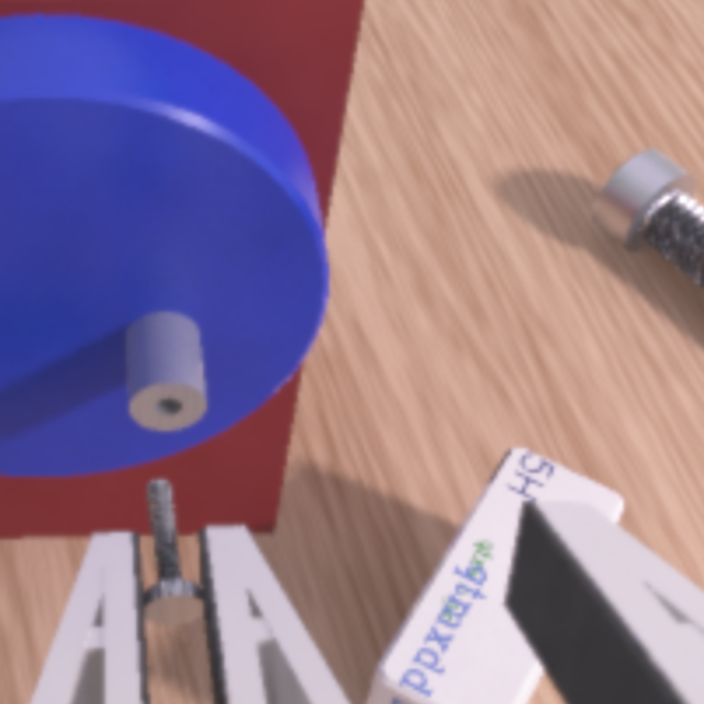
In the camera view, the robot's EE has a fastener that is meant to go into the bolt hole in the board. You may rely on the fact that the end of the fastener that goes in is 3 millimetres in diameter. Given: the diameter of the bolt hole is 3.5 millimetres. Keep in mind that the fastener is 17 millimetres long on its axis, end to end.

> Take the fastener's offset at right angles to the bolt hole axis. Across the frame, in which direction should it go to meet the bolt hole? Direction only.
right
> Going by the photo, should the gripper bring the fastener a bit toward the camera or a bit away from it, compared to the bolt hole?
A bit toward the camera, 3 mm.
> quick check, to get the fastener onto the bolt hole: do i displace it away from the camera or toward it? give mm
toward the camera, 3 mm
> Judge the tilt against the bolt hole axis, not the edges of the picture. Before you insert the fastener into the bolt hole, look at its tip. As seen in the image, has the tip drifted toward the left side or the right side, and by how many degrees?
The left side, 3 degrees
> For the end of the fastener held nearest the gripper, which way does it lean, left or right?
right
